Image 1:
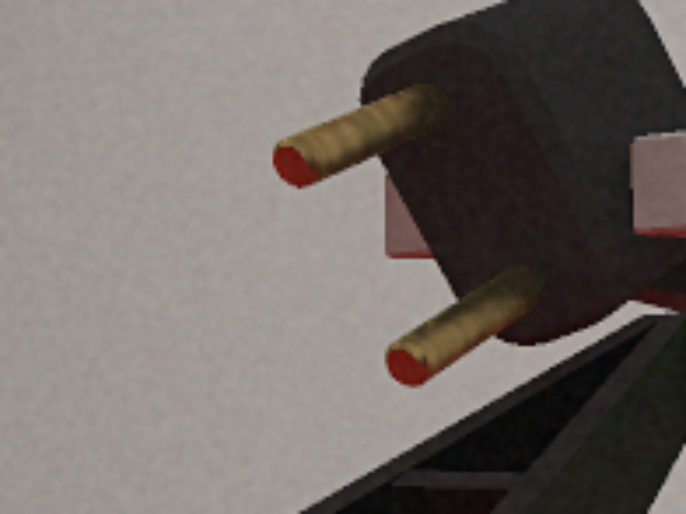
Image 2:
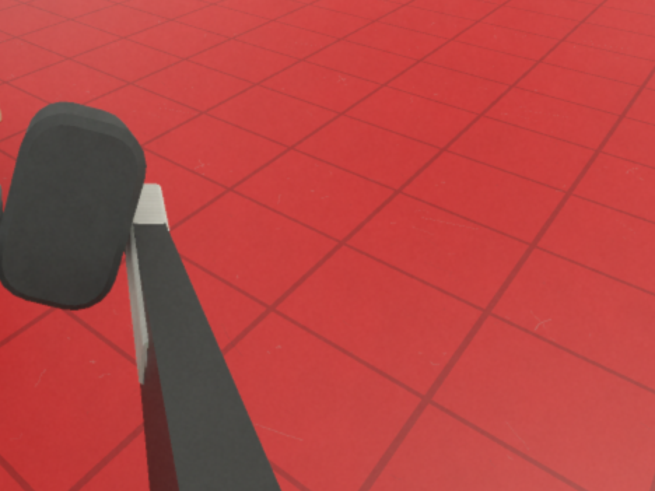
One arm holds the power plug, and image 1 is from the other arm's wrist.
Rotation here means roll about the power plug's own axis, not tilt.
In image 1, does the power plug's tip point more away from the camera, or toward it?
toward

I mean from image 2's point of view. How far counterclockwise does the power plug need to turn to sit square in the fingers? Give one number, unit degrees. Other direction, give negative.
14
